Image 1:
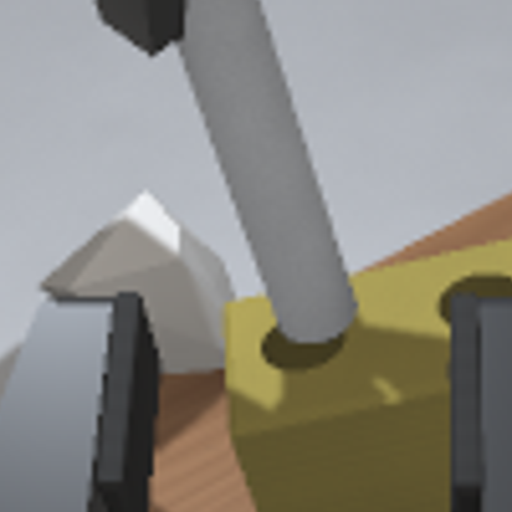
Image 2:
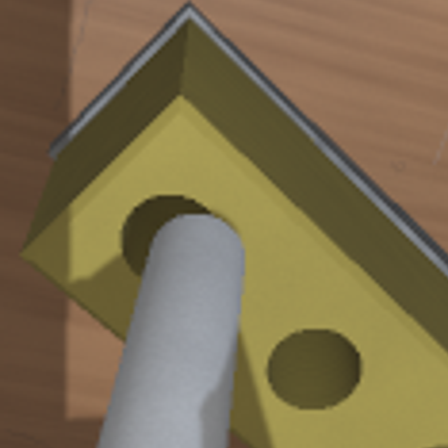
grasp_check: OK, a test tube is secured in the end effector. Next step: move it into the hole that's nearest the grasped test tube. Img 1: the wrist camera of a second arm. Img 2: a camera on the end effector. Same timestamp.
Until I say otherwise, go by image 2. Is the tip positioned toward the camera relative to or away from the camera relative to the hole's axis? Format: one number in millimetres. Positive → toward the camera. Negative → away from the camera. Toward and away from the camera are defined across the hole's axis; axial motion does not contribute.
-1
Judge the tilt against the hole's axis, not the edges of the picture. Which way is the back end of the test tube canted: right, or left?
It's canted left.
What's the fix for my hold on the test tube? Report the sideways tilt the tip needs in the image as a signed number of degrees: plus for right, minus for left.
-3°
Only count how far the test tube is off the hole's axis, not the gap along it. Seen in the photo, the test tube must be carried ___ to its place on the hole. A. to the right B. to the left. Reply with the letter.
B
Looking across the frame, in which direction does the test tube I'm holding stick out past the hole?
To the right.
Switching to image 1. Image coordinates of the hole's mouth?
(303, 341)
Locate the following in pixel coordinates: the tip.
(319, 317)
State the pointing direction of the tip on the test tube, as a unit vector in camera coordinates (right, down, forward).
[0.21, 0.77, 0.60]
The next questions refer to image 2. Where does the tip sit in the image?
(198, 255)
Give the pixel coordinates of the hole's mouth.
(171, 242)
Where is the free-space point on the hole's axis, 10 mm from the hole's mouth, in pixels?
(168, 270)
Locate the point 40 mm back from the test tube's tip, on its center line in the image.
(172, 394)
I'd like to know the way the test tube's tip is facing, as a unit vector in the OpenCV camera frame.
[0.05, -0.52, 0.85]
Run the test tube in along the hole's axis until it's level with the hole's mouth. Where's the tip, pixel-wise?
(198, 248)
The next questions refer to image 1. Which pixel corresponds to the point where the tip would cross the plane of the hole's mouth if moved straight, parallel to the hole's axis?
(322, 328)
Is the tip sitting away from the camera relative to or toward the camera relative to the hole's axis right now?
Away
